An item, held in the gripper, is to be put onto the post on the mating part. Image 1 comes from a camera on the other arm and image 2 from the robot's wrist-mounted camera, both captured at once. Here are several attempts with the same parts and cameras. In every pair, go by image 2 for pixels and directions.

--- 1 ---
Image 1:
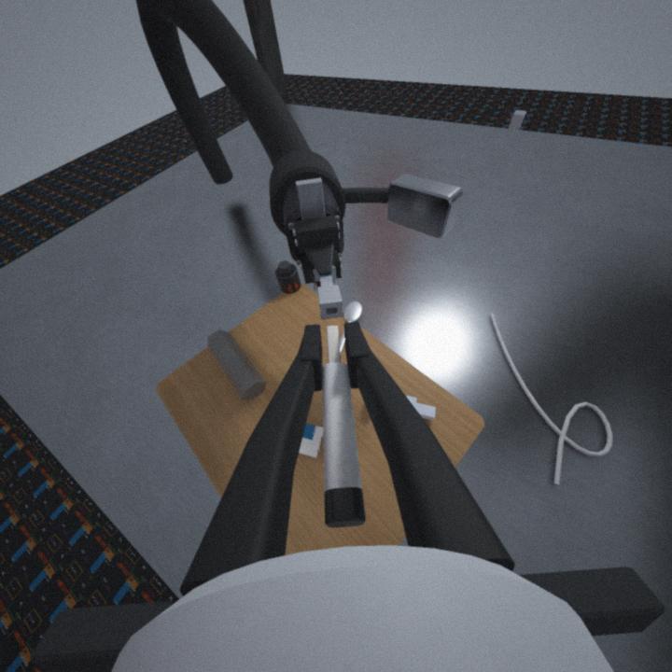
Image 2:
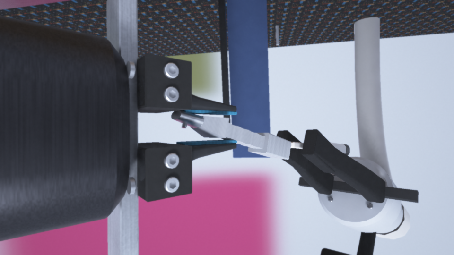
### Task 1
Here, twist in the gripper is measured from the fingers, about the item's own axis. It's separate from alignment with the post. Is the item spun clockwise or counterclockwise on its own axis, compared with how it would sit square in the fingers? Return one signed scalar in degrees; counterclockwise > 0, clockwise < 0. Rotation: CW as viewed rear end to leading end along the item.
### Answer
1
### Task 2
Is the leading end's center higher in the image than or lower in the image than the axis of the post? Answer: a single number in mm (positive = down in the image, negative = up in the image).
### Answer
3.8
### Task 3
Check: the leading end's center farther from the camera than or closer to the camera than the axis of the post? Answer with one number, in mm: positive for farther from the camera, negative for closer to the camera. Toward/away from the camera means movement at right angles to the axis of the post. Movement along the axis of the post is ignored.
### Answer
-0.5
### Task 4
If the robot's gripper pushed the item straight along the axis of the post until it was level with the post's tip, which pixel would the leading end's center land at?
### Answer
(289, 150)
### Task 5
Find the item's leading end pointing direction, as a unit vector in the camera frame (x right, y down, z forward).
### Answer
[0.73, 0.25, 0.64]

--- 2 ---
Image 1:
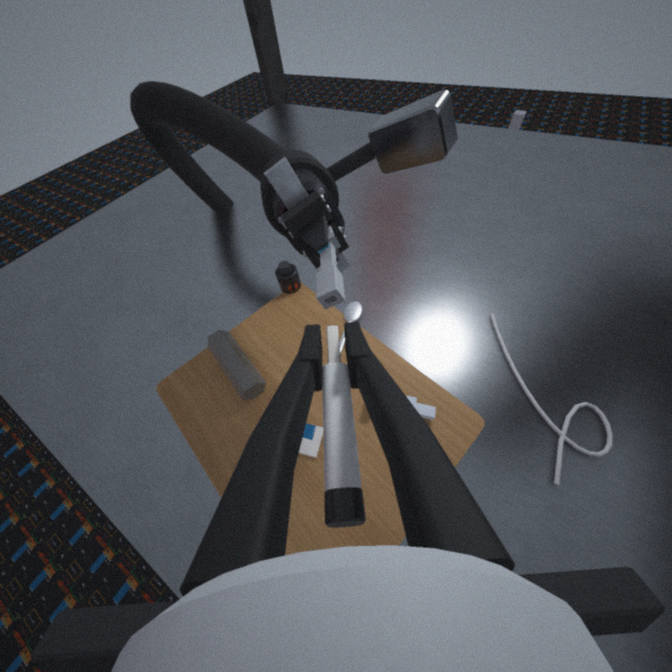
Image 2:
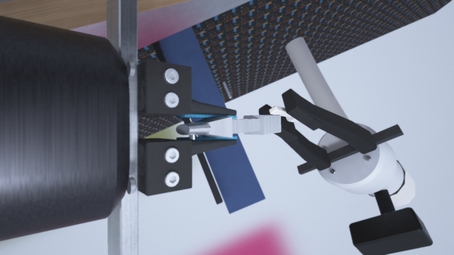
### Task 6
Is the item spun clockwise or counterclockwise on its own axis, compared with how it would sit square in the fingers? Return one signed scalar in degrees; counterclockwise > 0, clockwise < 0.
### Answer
0
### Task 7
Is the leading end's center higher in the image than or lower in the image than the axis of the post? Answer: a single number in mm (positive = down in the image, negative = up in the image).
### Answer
9.0
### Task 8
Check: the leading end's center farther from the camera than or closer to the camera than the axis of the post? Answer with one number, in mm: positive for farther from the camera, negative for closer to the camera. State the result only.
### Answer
-6.9
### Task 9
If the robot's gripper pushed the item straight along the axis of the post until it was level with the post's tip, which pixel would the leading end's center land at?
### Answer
(279, 124)
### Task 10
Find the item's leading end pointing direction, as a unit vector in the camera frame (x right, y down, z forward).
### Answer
[0.61, -0.04, 0.79]
